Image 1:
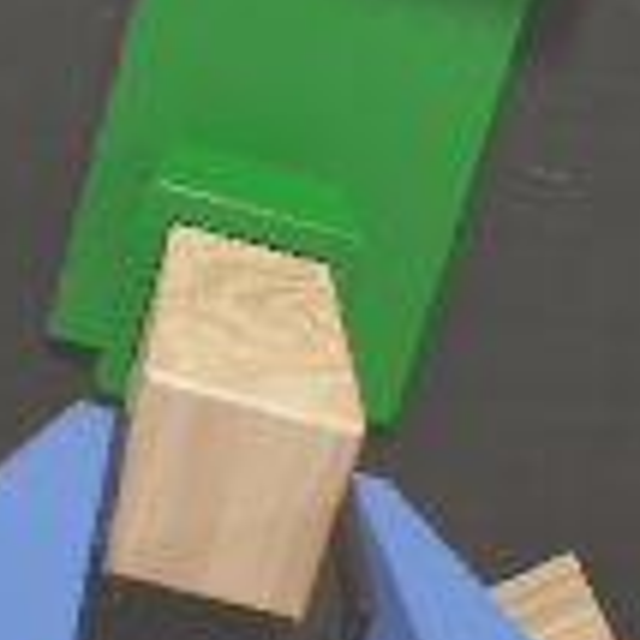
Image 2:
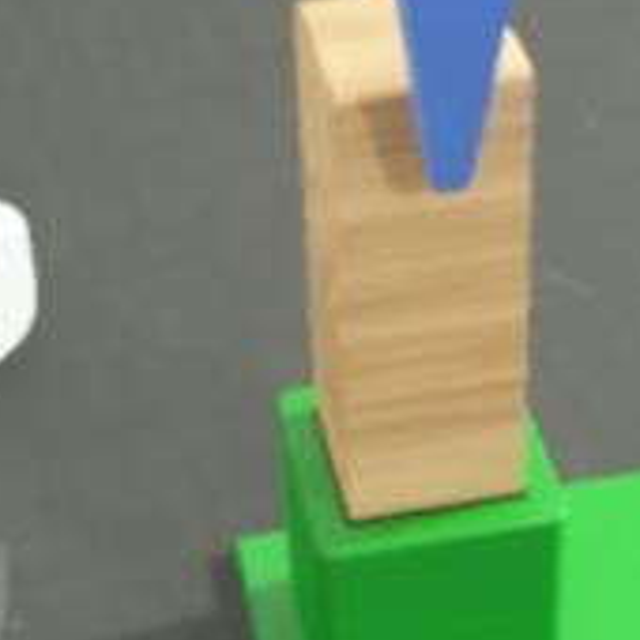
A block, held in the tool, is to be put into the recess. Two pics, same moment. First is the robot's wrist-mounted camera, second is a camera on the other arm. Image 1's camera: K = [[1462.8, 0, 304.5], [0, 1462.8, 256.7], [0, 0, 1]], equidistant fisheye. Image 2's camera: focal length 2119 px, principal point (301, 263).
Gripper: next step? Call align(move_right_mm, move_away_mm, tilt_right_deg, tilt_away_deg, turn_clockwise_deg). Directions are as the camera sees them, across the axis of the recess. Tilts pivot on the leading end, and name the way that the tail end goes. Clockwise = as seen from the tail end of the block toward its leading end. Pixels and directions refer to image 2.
align(0.0, 0.0, 0, 0, 0)
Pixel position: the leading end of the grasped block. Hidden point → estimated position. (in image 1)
(228, 317)
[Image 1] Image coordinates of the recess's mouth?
(228, 316)
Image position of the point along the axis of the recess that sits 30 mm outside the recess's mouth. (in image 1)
(227, 391)
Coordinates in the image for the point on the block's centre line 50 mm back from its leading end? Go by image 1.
(227, 457)
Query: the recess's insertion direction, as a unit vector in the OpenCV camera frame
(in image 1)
[-0.05, -0.25, 0.97]
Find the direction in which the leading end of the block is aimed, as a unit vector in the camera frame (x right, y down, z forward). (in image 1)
[-0.05, -0.25, 0.97]
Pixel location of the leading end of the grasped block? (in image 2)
(417, 449)
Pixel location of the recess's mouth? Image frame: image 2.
(417, 450)
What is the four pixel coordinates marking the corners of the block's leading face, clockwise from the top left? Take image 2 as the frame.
(321, 409), (476, 385), (517, 492), (353, 519)
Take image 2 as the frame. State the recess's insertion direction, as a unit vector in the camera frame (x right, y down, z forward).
[0.05, 0.79, 0.61]
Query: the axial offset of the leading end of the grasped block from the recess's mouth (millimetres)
0.2 mm
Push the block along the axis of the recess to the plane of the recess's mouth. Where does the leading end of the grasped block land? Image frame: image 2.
(417, 450)
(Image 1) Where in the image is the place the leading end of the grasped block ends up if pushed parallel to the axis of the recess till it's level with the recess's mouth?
(228, 316)
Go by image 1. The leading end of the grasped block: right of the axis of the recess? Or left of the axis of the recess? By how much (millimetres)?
0.0 mm
